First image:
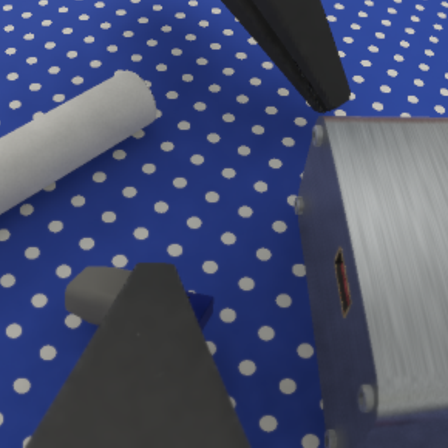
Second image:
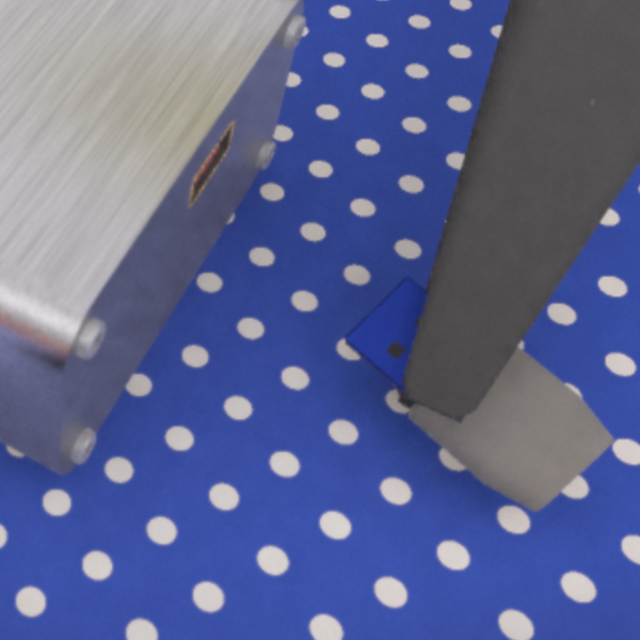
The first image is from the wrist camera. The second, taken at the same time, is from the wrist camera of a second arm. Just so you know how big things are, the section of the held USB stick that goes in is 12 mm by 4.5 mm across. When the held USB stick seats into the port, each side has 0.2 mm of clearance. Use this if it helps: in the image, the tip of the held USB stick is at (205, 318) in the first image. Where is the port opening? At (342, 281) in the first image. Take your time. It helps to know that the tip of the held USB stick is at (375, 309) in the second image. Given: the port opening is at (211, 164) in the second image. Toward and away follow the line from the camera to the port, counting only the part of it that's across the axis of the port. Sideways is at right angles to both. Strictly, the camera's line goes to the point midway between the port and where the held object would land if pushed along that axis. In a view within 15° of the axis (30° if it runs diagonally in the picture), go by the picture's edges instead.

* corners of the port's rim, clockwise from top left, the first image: (340, 249), (350, 302), (344, 315), (335, 262)
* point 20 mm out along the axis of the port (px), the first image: (242, 284)
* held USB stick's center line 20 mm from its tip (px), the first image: (119, 298)
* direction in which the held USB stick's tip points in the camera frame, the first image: [0.95, 0.10, -0.29]
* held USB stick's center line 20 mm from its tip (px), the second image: (501, 415)
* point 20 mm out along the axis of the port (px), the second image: (357, 219)
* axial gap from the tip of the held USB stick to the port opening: 26.1 mm
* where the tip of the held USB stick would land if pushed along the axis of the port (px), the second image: (197, 236)
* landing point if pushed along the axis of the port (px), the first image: (325, 315)

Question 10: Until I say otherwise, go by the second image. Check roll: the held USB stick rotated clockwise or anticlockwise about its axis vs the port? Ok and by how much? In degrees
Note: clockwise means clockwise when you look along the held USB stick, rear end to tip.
30° anticlockwise

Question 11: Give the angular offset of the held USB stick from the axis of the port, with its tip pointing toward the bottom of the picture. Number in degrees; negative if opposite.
-19

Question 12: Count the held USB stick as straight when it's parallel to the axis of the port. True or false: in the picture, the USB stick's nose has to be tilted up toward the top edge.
False

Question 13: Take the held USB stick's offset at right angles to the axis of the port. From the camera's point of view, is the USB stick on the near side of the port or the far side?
The far side.

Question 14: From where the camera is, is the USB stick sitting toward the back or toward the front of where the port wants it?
back

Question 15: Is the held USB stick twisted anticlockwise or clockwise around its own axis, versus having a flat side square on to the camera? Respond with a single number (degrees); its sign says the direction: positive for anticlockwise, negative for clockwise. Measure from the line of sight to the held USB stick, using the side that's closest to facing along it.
-7

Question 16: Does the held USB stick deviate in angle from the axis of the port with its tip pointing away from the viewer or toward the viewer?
away

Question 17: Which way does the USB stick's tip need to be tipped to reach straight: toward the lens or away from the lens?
Toward the lens, by 5°.

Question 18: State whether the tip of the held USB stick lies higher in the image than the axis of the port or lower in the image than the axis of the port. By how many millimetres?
10.3 mm lower

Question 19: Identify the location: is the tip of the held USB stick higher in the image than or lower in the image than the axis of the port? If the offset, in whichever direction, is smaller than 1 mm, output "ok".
lower

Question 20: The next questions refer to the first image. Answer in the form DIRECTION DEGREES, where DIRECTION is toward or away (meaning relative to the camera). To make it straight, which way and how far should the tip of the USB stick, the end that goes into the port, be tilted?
away 16

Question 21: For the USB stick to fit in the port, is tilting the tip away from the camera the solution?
Yes
